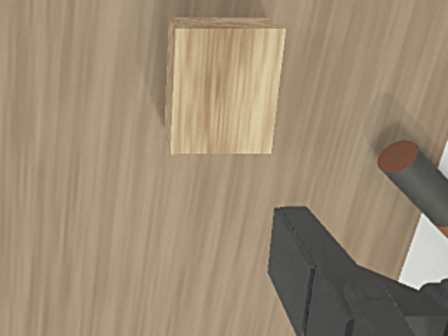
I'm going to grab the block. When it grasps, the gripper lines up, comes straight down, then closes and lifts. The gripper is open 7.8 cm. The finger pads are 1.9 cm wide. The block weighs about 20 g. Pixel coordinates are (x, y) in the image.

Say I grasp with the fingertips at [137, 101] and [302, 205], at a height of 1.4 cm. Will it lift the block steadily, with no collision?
No.
